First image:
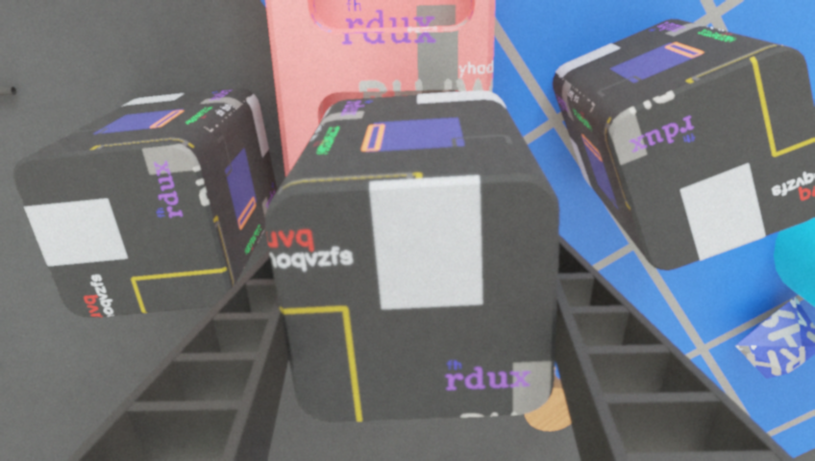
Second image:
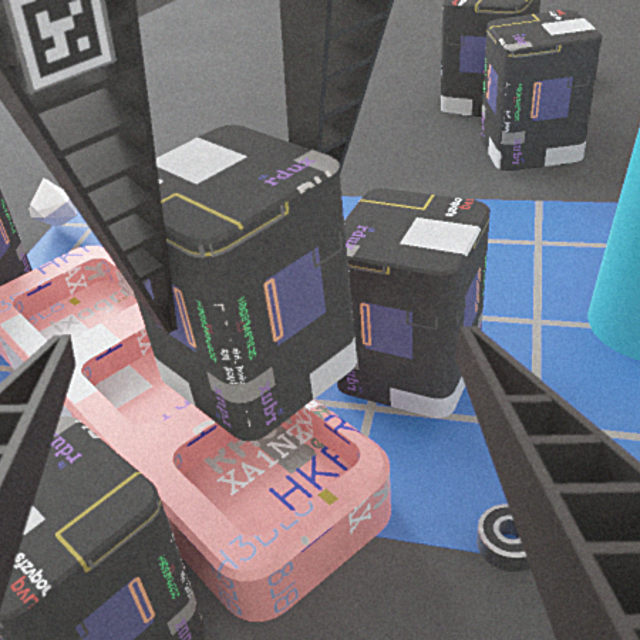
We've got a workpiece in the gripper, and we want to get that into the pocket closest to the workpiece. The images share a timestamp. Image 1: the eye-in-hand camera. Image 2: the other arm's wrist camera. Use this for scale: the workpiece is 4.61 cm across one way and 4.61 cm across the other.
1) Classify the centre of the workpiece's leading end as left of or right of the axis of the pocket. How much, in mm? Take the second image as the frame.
2.8 mm right
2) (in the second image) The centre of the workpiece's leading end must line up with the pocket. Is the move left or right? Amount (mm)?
2.8 mm left
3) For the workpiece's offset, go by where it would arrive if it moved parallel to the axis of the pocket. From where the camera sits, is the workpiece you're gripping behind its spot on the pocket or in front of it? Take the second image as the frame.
Behind
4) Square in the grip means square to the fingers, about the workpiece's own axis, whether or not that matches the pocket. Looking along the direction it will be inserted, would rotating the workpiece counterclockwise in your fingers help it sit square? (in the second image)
No
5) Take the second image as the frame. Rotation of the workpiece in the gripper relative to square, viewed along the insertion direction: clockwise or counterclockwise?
Counterclockwise
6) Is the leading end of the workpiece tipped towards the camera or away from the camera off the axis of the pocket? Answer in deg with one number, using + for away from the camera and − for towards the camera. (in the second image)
0
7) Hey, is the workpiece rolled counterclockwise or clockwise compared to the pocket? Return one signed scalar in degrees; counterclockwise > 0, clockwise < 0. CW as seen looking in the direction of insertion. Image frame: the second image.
2
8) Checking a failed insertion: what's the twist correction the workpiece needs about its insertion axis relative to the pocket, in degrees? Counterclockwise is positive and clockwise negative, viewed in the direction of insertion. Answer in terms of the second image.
-2°
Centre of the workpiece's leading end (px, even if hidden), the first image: (418, 181)
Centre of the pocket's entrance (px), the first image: (397, 165)
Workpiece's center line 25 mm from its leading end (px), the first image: (418, 218)
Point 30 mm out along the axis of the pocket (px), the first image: (394, 201)
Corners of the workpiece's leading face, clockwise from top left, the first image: (325, 103), (502, 92), (503, 252), (344, 260)
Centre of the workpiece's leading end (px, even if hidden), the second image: (257, 369)
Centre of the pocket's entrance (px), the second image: (264, 455)
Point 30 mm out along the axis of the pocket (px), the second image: (251, 387)
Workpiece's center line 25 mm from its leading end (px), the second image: (244, 304)
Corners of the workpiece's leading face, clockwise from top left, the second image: (157, 376), (263, 305), (361, 361), (250, 447)
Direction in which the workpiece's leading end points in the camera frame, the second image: [0.15, 0.76, 0.63]
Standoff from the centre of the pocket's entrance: 29.6 mm
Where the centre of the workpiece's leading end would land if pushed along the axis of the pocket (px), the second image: (269, 435)
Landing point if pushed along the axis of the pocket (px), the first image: (418, 148)
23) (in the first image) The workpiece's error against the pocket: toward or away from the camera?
Toward
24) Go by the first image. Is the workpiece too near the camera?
Yes
